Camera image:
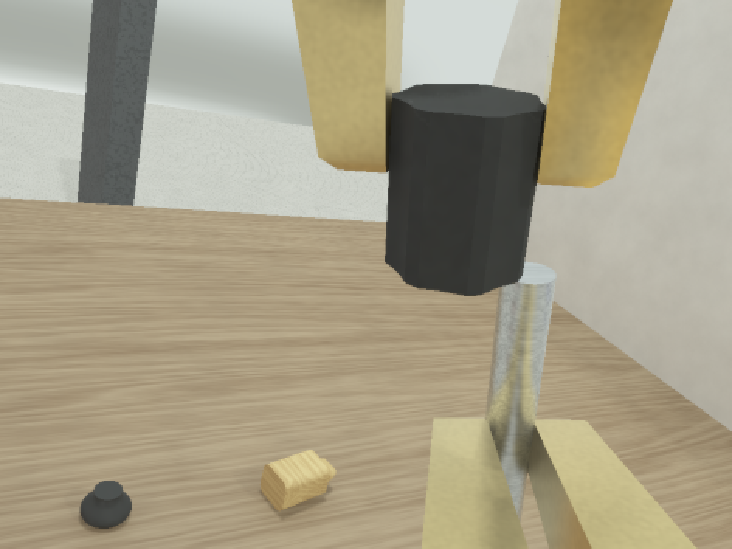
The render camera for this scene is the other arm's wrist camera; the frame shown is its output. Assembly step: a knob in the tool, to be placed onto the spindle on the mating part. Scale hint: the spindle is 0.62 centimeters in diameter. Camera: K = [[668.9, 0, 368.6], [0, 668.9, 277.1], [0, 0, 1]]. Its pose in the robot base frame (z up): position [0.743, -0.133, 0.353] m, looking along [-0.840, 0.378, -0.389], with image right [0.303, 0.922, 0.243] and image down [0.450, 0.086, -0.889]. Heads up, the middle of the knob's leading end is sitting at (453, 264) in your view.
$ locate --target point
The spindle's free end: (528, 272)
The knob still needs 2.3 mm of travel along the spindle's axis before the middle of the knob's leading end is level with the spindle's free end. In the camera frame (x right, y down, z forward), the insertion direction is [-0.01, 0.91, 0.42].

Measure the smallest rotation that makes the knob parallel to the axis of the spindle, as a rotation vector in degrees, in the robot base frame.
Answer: [0, -2, -1]
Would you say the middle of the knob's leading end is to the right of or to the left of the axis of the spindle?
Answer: Left
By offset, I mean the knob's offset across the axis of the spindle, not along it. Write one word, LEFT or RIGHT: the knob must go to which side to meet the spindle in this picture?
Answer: RIGHT
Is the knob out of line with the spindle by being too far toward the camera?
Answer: Yes
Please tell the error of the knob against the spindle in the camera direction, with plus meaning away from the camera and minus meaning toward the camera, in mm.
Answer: -4.9 mm
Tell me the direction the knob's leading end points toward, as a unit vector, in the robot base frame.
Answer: [0.01, 0.22, -0.98]
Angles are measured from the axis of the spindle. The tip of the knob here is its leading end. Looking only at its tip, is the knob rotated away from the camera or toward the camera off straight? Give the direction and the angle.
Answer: Away from the camera, 1.8°
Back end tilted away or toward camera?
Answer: toward
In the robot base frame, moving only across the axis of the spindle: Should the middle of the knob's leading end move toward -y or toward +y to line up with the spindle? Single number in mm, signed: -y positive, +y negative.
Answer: -9.3
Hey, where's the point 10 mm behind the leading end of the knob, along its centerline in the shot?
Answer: (462, 174)
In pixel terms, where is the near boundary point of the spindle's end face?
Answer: (528, 283)
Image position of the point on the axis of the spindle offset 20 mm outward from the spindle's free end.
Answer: (551, 90)
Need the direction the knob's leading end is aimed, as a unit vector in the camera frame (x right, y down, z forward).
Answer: [-0.03, 0.89, 0.46]
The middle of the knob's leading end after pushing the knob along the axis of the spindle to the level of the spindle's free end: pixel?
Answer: (451, 283)
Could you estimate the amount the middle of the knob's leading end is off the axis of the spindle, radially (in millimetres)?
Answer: 9.5
